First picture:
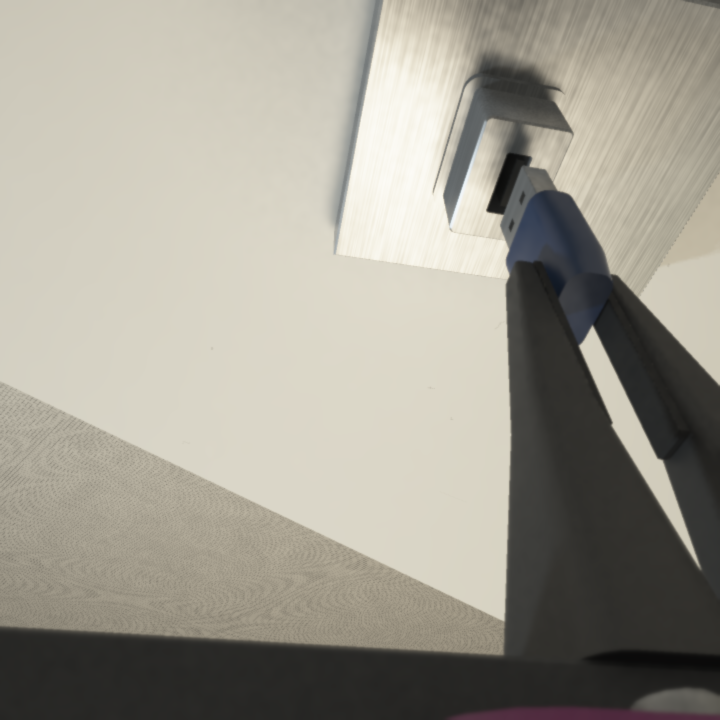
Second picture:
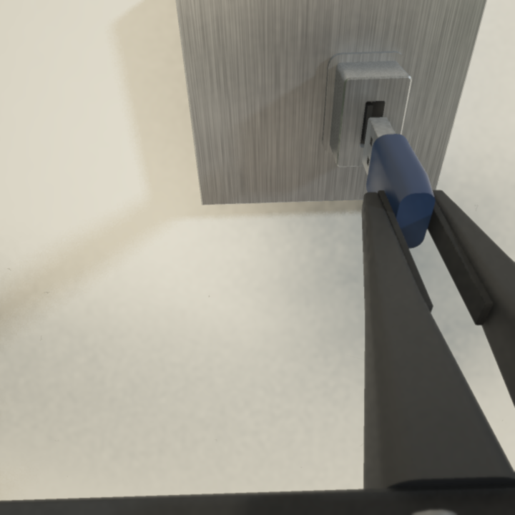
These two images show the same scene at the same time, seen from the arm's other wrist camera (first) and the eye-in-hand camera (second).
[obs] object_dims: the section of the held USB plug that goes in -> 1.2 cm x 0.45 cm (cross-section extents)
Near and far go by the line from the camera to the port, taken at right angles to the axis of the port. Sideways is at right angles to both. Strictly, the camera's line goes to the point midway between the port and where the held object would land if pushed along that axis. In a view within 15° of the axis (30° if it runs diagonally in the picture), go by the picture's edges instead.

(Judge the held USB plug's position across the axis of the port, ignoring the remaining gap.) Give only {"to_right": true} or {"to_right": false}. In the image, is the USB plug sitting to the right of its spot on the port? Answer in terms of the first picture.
{"to_right": true}

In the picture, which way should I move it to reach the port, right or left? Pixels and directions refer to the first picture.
left

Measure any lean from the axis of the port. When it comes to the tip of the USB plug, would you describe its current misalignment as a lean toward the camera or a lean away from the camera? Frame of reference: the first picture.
Away

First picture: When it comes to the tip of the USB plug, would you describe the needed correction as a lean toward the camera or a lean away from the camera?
Toward

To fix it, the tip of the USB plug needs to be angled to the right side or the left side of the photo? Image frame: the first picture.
It needs to be angled to the right side.

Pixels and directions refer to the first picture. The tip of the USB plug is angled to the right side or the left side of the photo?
It is angled to the left side.
